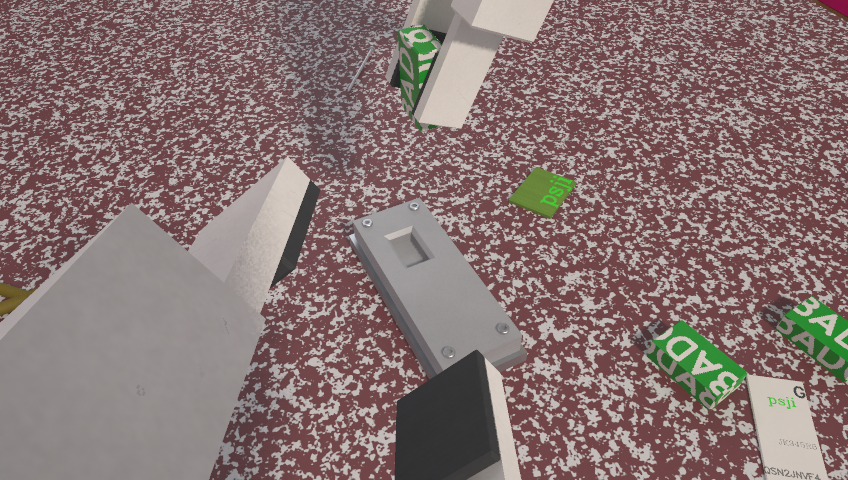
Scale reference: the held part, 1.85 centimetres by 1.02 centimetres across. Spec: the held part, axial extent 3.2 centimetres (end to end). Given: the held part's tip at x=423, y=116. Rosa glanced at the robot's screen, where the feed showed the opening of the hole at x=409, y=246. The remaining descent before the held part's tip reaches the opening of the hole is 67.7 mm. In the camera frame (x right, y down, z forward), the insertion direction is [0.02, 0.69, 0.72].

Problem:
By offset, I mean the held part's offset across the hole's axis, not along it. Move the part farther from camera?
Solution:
No
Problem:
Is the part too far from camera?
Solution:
Yes
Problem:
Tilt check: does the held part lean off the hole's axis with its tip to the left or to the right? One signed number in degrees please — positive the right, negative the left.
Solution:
0
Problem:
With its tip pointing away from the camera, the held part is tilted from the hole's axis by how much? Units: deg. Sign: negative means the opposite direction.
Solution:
1
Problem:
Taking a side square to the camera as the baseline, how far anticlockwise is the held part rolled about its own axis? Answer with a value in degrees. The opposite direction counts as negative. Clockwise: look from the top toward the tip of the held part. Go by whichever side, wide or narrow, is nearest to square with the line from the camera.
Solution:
23
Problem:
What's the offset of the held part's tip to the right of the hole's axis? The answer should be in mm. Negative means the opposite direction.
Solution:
8.3
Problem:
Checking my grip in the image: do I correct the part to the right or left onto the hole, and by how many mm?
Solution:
Left, 8.3 mm
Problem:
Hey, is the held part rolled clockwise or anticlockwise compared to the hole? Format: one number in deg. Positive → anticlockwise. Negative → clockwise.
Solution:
-3
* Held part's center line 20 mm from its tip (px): x=422, y=69
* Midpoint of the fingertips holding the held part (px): x=421, y=103
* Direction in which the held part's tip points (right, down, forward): [0.01, 0.68, 0.73]
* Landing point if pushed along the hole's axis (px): x=427, y=240
